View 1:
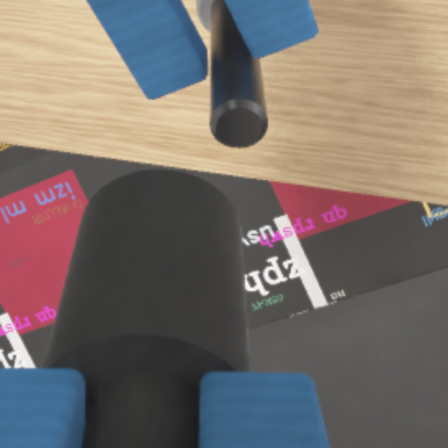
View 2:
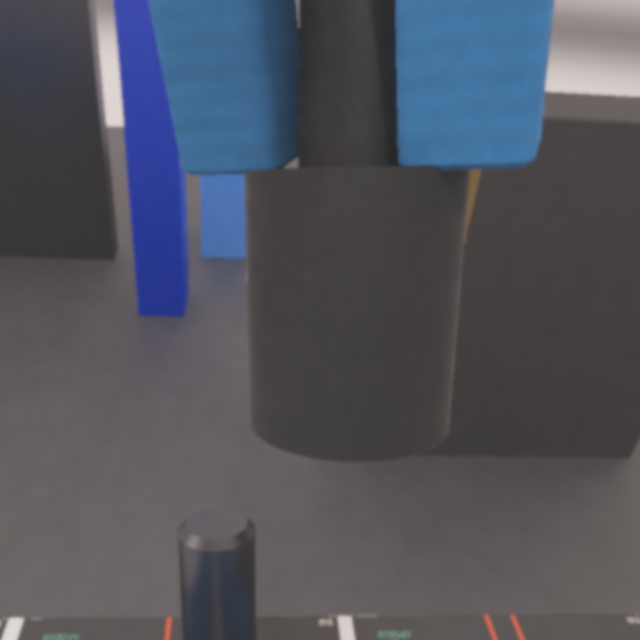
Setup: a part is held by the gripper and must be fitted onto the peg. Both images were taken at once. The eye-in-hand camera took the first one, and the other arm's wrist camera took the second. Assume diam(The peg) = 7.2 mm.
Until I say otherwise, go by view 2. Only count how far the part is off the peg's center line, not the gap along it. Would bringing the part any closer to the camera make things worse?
No
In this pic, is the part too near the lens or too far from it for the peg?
Too far
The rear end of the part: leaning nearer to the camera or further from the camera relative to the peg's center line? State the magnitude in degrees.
Nearer, 1°
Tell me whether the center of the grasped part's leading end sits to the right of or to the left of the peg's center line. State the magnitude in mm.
Right, 12.3 mm
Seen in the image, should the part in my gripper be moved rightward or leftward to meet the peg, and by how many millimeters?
Leftward, 12.3 mm
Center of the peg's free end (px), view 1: (239, 127)
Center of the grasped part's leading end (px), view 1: (161, 234)
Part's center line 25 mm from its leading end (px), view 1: (142, 431)
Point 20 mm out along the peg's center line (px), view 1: (246, 242)
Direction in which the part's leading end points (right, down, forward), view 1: [0.00, -0.46, 0.89]
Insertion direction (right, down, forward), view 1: [0.01, -0.47, 0.88]
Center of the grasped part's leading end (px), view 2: (346, 422)
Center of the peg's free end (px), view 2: (216, 522)
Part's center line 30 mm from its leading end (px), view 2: (357, 84)
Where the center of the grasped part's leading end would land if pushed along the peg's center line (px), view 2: (344, 496)
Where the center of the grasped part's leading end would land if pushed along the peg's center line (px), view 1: (165, 191)
